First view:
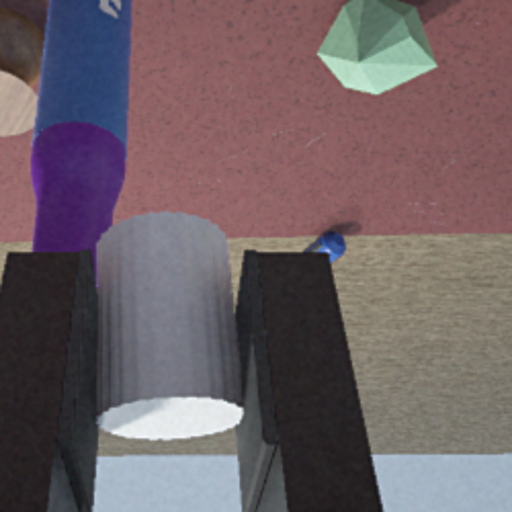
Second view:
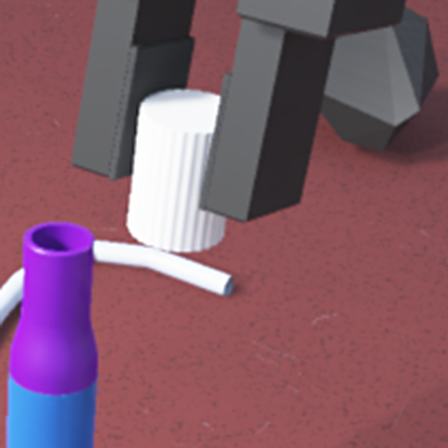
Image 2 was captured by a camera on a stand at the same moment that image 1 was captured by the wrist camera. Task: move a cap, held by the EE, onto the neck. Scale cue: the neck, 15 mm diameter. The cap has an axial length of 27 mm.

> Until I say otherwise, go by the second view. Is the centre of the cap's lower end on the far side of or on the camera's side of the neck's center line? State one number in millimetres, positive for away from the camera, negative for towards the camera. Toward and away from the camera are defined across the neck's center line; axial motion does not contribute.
6

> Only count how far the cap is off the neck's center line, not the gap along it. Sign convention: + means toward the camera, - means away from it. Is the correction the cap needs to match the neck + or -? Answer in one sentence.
The correction is +.

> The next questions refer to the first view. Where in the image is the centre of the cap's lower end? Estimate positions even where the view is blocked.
[162, 248]

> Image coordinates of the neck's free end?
[68, 298]

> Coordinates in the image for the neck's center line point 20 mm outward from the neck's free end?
[59, 403]

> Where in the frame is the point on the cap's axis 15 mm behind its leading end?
[166, 336]

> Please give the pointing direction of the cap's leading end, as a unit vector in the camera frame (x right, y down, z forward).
[-0.04, -0.90, 0.44]

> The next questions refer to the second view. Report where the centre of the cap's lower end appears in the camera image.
[176, 228]

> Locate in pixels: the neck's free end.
[59, 237]

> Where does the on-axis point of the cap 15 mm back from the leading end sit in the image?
[184, 165]

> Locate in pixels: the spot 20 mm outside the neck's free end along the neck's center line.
[63, 151]

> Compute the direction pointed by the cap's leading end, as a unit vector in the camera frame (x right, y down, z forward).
[-0.05, 0.83, 0.55]

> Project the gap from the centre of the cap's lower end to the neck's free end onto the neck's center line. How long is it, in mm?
1 mm

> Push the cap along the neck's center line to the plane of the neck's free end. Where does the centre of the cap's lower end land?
[175, 230]

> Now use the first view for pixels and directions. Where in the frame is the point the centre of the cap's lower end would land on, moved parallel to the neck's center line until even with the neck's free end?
[162, 245]
